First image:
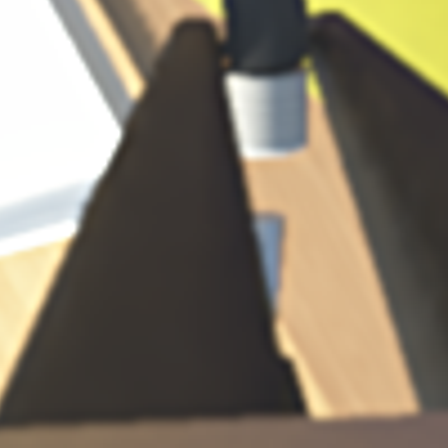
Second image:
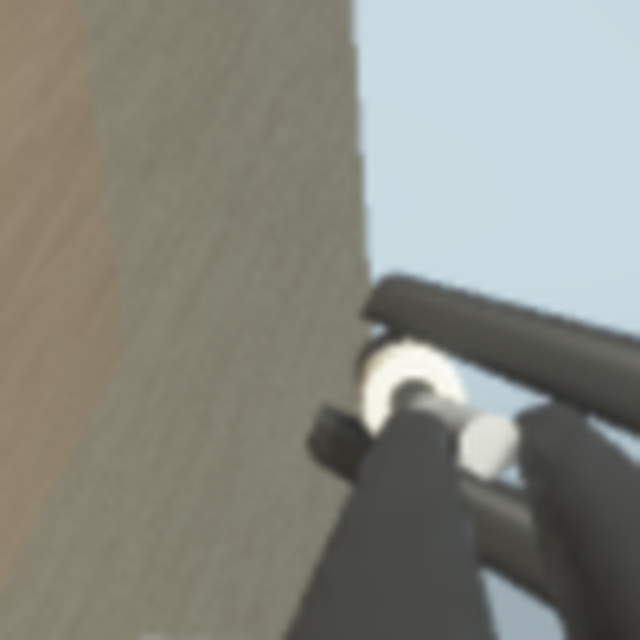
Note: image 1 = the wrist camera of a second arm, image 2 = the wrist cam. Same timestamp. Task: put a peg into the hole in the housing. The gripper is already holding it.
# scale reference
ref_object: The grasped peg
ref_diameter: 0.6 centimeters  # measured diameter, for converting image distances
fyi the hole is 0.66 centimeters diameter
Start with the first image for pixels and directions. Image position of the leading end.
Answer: (265, 215)

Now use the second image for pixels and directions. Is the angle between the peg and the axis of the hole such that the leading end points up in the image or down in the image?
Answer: Down

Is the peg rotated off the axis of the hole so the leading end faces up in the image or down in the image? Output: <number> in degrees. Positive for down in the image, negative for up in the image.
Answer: 4

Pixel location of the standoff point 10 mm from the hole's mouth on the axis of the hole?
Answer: (419, 417)

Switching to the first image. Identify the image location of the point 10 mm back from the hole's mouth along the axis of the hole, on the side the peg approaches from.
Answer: (267, 212)

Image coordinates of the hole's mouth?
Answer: (266, 144)

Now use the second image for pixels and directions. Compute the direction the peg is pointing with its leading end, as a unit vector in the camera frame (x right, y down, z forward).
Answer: [-0.13, -0.04, 0.99]

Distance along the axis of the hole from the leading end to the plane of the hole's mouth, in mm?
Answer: 9.9 mm

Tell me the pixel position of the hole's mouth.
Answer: (413, 404)

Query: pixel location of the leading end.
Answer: (431, 418)

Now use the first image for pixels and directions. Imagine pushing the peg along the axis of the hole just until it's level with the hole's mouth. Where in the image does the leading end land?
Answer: (264, 147)

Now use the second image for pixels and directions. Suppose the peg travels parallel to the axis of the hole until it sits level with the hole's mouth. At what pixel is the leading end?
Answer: (425, 405)

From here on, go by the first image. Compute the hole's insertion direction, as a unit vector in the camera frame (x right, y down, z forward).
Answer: [-0.03, -0.98, -0.17]

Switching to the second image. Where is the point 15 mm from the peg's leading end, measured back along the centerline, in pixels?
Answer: (458, 431)

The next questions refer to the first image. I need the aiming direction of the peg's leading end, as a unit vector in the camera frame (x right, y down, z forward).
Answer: [0.07, -0.99, -0.10]
